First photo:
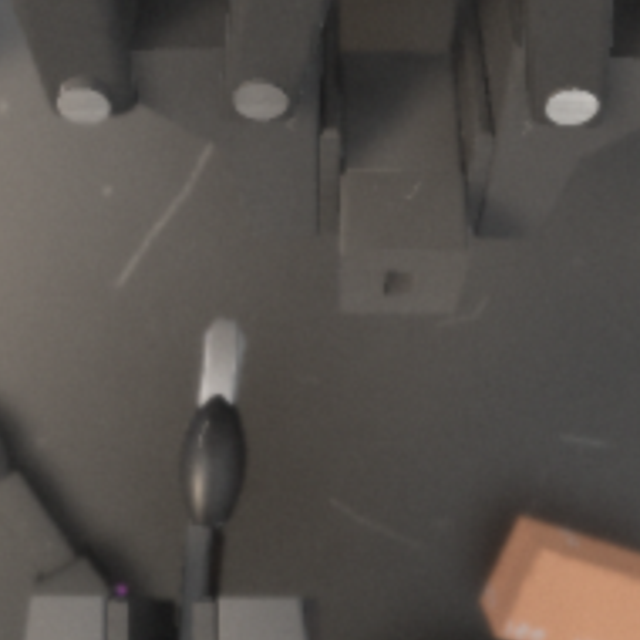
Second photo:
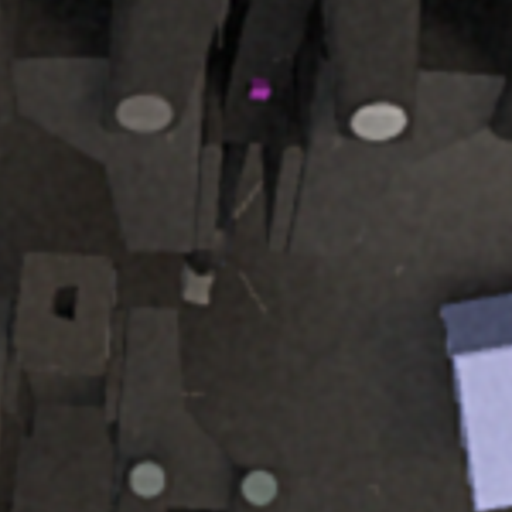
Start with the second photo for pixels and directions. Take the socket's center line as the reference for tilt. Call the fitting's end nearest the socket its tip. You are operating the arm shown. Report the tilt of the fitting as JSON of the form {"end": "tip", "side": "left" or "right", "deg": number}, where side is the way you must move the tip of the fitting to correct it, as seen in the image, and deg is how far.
{"end": "tip", "side": "right", "deg": 5.8}
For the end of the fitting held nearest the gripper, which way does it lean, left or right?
right
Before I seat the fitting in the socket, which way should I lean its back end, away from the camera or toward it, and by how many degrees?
Toward the camera, by 6.3 degrees.
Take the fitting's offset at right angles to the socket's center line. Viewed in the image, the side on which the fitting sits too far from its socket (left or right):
Right
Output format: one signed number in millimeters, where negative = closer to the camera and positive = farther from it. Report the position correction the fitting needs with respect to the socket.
1.3
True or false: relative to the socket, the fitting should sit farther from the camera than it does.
True
